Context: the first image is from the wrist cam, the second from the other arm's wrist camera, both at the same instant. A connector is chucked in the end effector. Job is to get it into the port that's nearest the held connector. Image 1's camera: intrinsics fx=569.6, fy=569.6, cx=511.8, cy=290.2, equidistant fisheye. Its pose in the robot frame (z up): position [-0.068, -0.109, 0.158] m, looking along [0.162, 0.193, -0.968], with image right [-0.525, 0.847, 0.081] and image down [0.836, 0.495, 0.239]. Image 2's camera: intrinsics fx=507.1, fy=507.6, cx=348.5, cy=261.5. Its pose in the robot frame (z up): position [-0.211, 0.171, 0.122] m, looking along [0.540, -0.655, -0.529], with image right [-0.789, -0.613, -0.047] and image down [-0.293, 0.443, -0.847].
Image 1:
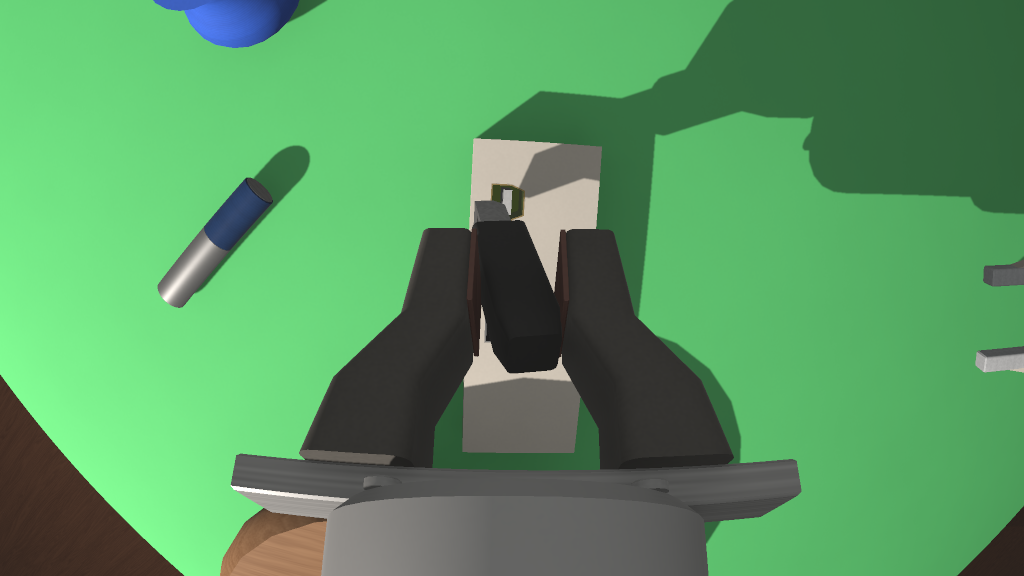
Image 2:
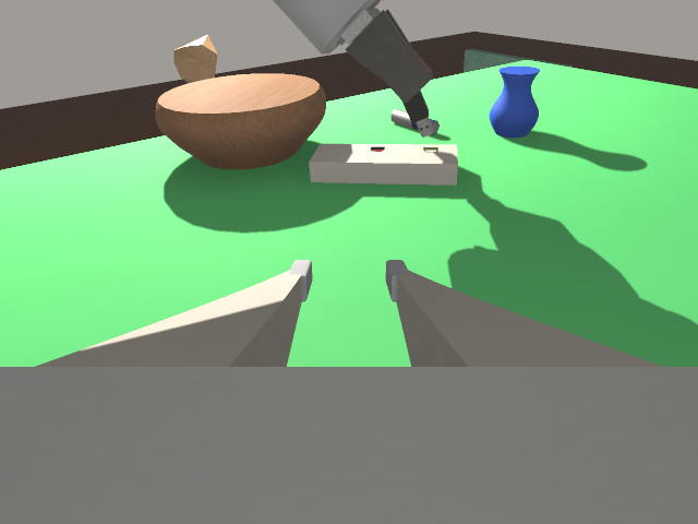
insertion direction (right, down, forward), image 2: [0.05, 0.85, 0.53]
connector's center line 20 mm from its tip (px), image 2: (415,104)
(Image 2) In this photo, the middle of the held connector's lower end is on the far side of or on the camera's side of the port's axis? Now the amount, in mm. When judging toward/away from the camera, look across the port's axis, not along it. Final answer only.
far side, 5.0 mm
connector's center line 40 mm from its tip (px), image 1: (523,321)
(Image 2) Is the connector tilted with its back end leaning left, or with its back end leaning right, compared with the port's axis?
left
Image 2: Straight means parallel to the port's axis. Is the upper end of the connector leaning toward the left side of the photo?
Yes
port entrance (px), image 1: (507,202)
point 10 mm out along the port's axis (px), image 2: (431,133)
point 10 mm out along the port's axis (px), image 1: (510,206)
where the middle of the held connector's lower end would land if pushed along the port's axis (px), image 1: (487,211)
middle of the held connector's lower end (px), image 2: (427,133)
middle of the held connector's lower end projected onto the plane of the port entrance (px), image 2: (427,146)
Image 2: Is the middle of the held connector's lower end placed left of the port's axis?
yes
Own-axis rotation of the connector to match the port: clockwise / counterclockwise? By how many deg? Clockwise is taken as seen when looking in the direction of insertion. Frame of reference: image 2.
clockwise, 2°
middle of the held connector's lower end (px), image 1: (488,214)
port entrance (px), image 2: (430,149)
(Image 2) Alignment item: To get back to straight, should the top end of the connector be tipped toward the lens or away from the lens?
The top end should be tipped 8° away from the lens.
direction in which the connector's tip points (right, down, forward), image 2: [0.45, 0.72, 0.54]
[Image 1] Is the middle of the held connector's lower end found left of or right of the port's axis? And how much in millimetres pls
left, 5.1 mm
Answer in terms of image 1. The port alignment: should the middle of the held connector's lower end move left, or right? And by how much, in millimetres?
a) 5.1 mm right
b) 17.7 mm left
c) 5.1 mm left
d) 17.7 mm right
a
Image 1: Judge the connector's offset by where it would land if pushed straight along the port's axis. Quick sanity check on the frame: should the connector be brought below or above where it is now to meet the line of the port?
Above
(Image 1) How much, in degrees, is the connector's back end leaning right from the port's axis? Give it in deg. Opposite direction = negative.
7
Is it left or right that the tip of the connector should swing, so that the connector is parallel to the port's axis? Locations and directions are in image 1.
right
